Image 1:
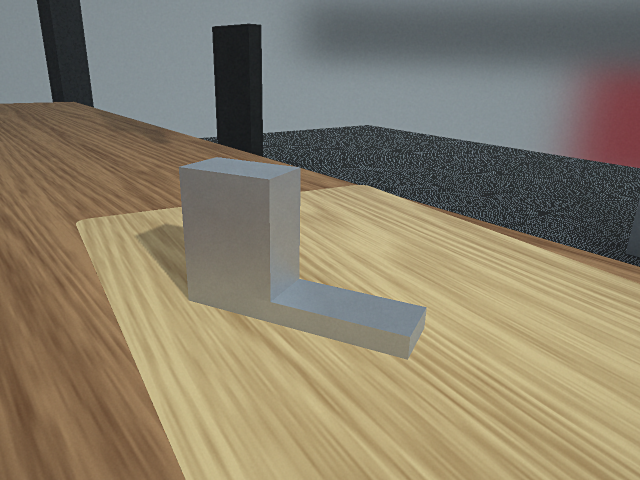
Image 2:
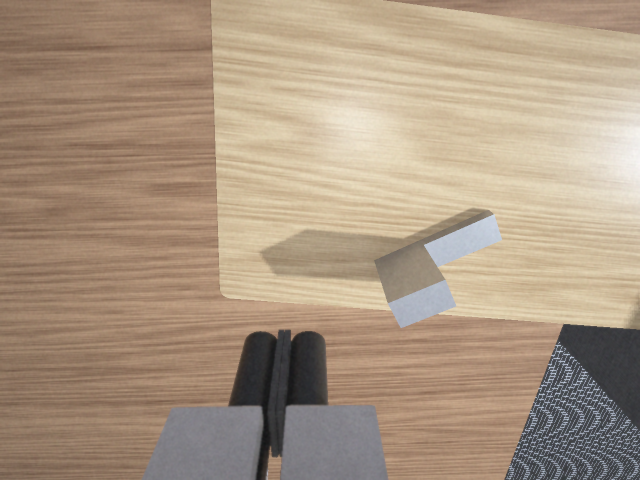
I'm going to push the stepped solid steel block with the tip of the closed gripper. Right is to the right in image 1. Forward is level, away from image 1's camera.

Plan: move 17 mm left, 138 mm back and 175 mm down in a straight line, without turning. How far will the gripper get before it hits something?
About 187 mm
